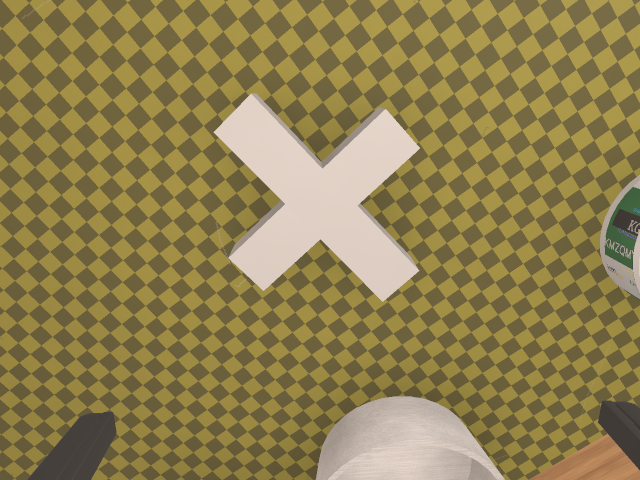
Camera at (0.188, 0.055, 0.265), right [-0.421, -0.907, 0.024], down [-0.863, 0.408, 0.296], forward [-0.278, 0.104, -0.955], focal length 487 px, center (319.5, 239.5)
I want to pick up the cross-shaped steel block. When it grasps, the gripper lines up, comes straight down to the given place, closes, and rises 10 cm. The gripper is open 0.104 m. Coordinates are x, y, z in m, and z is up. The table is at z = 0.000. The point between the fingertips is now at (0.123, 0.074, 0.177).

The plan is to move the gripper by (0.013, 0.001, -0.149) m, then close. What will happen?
The fingers miss it, and close on air.
